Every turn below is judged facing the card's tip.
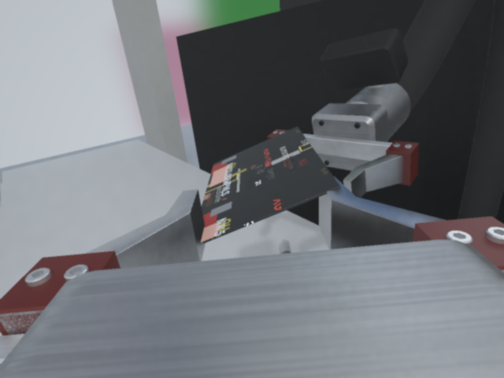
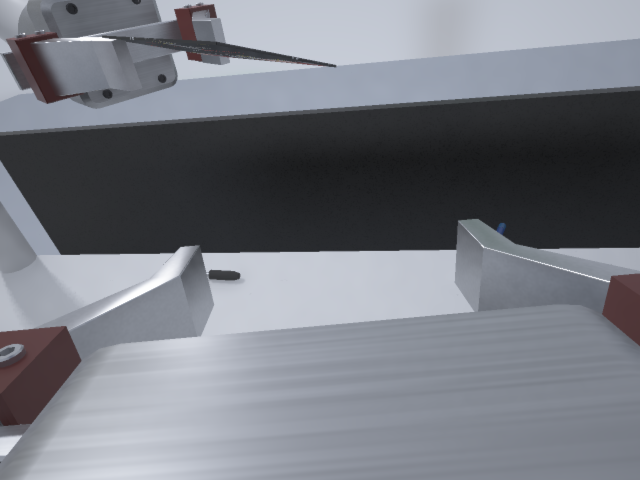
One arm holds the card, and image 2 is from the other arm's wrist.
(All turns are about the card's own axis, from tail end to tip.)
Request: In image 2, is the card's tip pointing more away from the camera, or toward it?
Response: Toward
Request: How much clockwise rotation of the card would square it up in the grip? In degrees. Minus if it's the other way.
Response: -19
